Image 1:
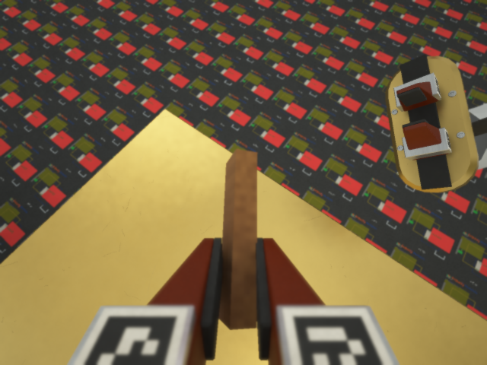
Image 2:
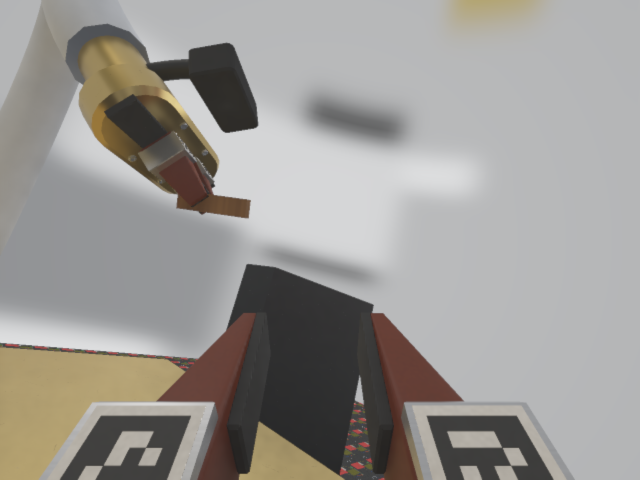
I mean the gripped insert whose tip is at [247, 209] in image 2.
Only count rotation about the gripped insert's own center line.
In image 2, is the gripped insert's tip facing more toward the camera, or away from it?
Toward
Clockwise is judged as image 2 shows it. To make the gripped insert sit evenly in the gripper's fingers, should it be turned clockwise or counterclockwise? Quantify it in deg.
Clockwise, 19°
